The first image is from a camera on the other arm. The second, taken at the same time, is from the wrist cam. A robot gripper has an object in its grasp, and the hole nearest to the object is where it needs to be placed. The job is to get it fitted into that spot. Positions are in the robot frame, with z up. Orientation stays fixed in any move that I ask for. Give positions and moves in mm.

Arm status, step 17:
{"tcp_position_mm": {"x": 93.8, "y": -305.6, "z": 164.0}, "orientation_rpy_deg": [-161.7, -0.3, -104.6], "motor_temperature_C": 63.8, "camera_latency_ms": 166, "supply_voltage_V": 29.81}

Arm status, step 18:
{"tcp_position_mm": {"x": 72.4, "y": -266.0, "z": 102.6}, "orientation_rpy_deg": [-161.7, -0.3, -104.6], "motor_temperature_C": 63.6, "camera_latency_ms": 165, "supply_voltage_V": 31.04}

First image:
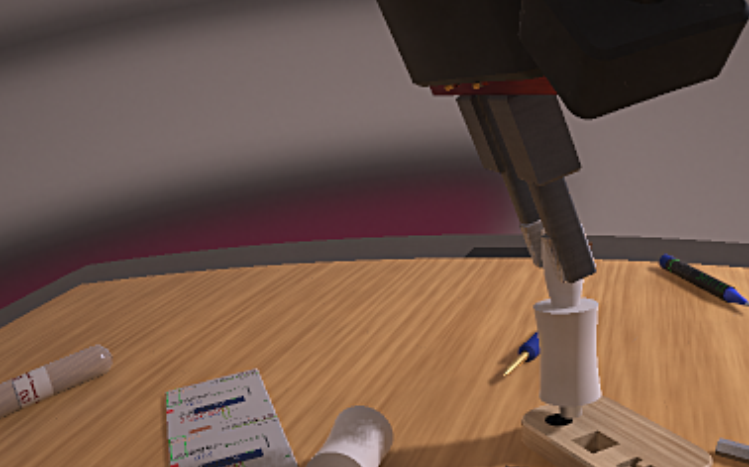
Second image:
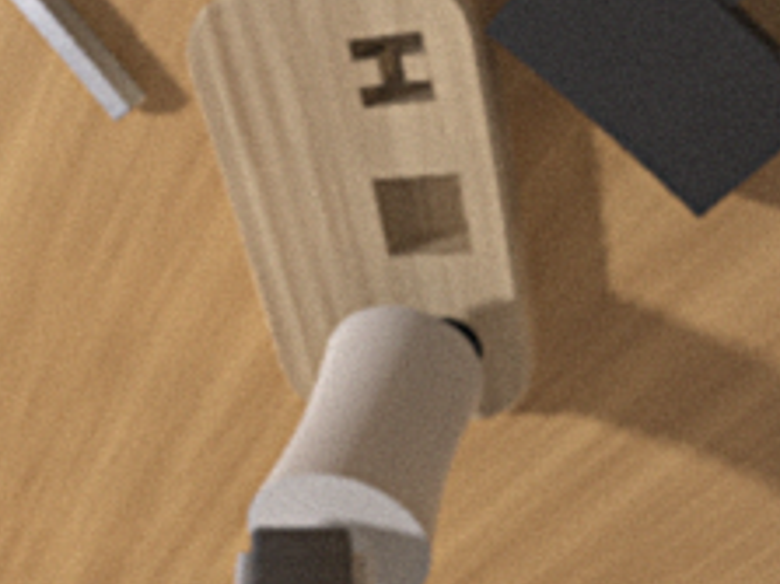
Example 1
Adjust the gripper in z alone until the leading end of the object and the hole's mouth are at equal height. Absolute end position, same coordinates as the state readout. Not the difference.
{"x": 72.4, "y": -266.0, "z": 100.4}
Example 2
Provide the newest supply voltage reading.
31.04 V
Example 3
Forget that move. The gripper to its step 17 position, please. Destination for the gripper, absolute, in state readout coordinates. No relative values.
{"x": 93.8, "y": -305.6, "z": 164.0}
